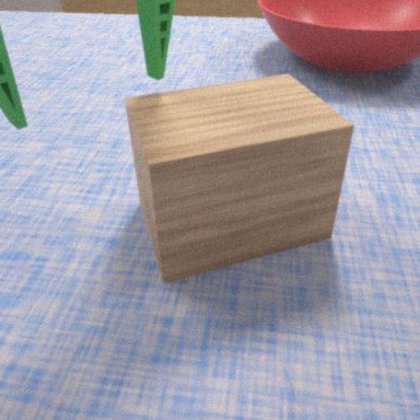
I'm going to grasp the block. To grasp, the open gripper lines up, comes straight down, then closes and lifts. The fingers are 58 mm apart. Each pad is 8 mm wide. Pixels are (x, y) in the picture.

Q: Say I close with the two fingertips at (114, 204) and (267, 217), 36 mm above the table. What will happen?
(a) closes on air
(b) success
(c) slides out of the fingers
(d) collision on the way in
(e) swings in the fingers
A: c
